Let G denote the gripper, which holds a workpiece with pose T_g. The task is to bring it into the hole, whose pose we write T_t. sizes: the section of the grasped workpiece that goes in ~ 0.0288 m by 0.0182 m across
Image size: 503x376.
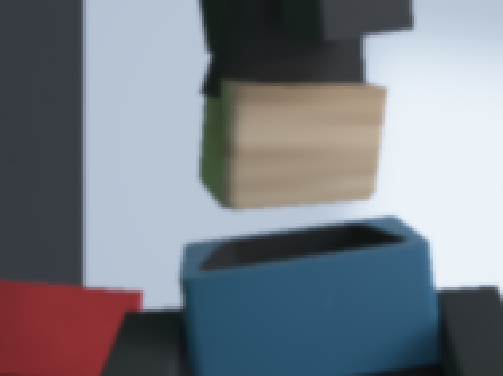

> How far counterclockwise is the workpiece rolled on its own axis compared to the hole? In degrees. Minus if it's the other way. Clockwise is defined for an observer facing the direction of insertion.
26
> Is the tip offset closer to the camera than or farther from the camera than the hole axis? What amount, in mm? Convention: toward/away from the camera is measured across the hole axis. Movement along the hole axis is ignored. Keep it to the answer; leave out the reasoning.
13 mm farther
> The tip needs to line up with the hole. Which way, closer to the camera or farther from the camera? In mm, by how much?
13 mm closer
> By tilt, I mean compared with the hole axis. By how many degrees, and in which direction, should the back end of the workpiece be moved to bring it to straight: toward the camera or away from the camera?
7°, away from the camera
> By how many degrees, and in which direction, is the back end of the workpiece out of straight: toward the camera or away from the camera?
7°, toward the camera
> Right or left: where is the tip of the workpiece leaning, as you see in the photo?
left
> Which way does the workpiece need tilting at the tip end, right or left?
Right
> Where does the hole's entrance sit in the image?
[298, 243]
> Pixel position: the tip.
[277, 190]
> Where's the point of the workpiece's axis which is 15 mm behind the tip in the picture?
[286, 101]
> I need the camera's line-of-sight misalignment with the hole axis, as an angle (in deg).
78
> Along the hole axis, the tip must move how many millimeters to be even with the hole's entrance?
6 mm
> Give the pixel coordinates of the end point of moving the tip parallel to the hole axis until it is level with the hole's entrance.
[282, 228]
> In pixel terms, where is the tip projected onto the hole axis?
[293, 201]
